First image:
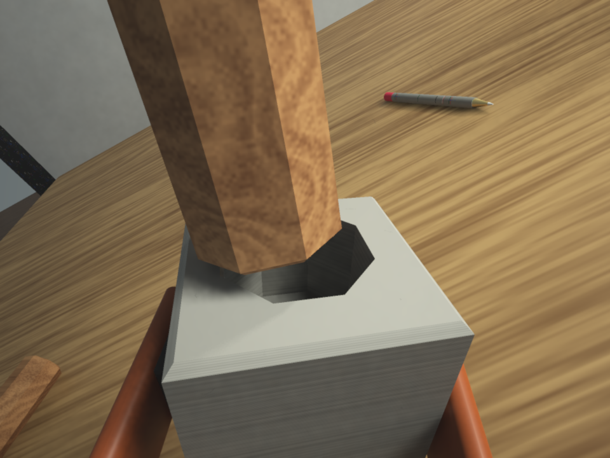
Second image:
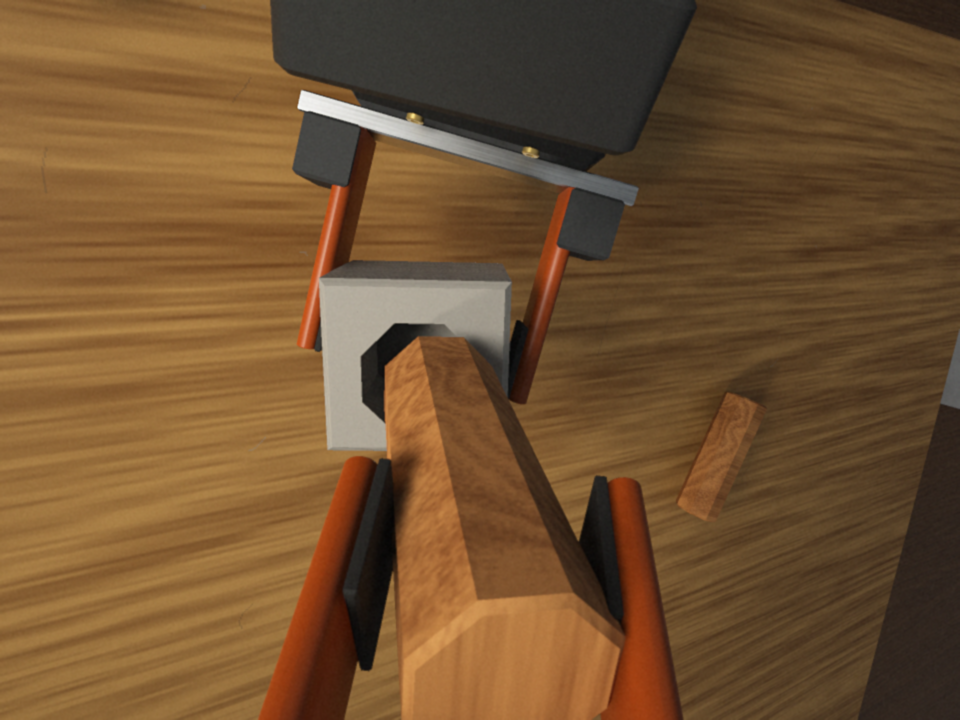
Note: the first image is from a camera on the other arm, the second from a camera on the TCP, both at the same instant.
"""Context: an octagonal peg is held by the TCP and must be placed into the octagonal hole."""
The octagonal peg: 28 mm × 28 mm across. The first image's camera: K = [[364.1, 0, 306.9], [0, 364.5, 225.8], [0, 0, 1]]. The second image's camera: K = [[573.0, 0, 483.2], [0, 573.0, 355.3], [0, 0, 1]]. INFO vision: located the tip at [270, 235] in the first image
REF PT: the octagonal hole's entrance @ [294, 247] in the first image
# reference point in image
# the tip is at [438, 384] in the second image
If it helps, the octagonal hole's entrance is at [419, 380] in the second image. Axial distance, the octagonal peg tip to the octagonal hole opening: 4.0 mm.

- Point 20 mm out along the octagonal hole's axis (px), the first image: [295, 161]
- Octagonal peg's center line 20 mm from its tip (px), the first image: [248, 140]
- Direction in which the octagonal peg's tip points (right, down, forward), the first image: [0.16, 0.88, 0.46]
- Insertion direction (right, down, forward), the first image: [-0.02, 0.84, 0.54]
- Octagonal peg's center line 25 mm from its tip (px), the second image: [450, 431]
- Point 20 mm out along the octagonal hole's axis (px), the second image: [412, 405]
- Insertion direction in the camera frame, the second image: [-0.02, -0.26, 0.96]
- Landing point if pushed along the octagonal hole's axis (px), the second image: [438, 379]
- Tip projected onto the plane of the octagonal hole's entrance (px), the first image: [270, 250]

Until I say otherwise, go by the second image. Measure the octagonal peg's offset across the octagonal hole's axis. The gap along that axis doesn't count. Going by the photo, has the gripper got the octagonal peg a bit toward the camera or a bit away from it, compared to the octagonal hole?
A bit toward the camera, 1.3 mm.

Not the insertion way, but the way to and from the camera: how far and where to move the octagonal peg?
1.3 mm farther from the camera

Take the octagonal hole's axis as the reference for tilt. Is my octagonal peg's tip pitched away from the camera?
No.

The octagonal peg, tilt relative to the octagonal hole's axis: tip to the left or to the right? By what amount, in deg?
11° left

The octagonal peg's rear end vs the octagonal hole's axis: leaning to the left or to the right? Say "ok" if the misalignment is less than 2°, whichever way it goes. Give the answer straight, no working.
Right
